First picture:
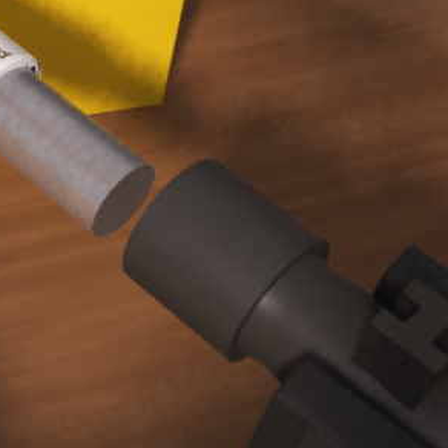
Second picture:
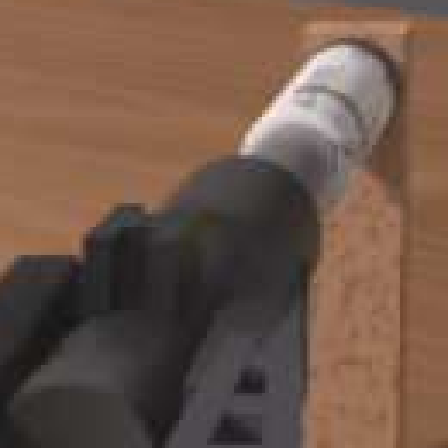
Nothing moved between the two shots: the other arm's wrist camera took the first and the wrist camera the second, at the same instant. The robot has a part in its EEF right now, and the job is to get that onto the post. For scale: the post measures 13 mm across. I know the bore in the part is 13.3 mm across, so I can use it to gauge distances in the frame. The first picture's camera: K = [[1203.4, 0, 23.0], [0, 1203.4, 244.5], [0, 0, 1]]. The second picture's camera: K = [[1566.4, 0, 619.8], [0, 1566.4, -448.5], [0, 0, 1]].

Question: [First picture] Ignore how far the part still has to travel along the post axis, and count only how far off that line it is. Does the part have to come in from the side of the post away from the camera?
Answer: No

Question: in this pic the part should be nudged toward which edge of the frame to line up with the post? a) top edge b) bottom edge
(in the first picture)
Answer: b

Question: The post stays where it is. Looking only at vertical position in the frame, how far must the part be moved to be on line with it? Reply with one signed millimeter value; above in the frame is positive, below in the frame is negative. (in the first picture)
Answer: -2.6 mm

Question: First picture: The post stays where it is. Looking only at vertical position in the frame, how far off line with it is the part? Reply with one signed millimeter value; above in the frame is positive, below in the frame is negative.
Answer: +2.6 mm
